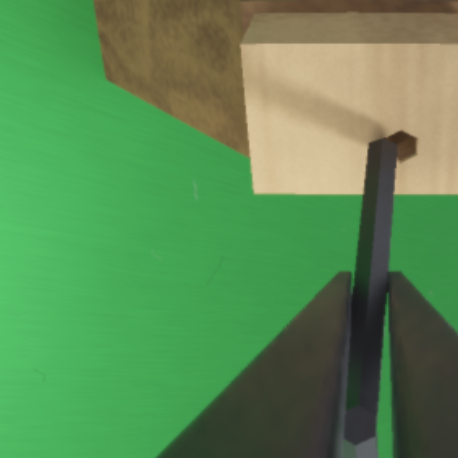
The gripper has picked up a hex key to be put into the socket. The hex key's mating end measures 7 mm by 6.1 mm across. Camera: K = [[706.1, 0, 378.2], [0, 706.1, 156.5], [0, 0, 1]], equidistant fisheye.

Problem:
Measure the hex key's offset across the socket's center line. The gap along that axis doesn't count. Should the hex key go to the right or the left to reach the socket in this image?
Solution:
The right
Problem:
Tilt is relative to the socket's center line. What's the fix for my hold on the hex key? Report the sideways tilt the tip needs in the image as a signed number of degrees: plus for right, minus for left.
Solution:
-5°
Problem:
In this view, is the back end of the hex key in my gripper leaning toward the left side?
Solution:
Yes
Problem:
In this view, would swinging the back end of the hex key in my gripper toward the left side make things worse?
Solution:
Yes
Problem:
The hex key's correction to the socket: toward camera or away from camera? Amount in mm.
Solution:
Away from camera, 1 mm.
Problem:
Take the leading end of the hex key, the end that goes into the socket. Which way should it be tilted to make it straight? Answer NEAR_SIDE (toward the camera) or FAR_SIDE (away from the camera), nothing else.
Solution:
FAR_SIDE
